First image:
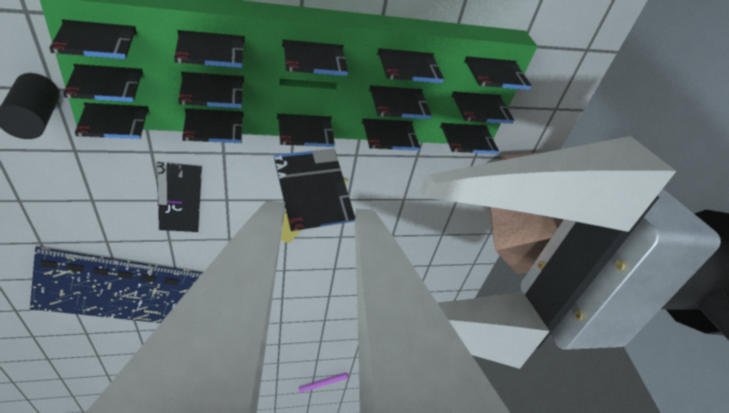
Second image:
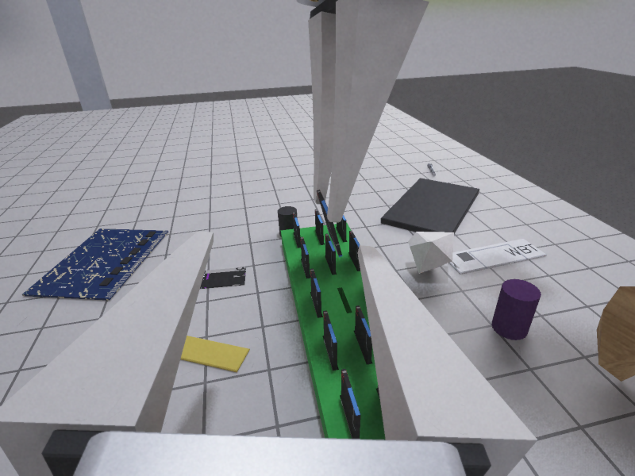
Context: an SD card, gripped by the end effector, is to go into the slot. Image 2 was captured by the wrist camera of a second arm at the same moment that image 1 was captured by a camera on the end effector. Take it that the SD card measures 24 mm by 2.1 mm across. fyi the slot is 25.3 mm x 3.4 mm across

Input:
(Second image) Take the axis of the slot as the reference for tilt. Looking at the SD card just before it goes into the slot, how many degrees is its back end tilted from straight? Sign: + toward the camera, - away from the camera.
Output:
+13°
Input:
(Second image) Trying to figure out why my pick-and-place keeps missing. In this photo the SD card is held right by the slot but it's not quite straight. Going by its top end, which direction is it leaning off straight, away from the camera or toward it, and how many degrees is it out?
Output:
Toward the camera, 13°
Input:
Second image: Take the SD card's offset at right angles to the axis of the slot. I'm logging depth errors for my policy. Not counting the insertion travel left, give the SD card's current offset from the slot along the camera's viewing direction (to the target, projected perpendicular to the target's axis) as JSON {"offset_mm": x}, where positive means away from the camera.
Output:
{"offset_mm": 3.0}
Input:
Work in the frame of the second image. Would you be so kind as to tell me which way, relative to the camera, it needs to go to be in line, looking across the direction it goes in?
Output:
Toward the camera
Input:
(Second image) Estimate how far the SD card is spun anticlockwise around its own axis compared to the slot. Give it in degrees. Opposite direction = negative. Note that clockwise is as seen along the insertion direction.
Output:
1
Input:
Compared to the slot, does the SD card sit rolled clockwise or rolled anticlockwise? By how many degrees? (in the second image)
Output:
Anticlockwise, 1 degree
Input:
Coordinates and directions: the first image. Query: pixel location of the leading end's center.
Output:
(304, 152)
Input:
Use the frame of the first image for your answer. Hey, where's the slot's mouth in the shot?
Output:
(308, 84)
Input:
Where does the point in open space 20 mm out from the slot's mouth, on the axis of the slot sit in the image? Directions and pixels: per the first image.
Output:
(312, 111)
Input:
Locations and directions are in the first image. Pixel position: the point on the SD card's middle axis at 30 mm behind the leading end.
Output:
(322, 220)
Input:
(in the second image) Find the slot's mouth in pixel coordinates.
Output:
(344, 299)
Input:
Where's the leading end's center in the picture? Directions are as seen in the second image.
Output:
(335, 243)
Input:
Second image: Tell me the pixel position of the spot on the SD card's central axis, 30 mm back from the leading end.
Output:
(324, 204)
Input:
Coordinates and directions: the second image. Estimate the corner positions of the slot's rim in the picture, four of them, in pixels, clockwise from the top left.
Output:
(337, 288), (342, 287), (352, 312), (346, 313)
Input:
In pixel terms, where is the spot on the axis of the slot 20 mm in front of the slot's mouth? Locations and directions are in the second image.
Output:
(344, 274)
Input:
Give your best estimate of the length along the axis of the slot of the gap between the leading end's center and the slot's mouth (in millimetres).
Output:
40.5 mm
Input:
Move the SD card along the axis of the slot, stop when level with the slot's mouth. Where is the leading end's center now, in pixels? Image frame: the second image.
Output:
(335, 296)
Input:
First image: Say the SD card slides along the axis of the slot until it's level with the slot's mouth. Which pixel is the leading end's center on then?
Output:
(297, 92)
